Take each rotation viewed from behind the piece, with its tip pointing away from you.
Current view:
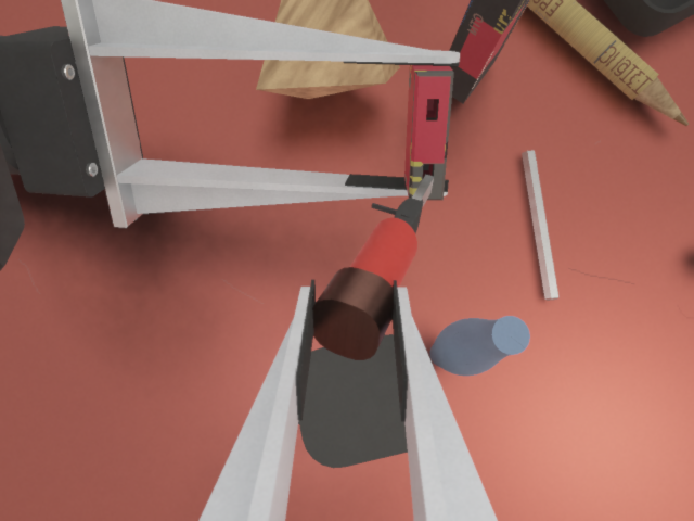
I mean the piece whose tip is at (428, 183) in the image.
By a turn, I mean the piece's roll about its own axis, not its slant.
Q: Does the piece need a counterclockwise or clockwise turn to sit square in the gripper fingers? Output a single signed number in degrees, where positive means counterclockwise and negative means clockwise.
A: 6
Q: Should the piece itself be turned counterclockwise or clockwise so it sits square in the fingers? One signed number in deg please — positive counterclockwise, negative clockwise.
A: 6
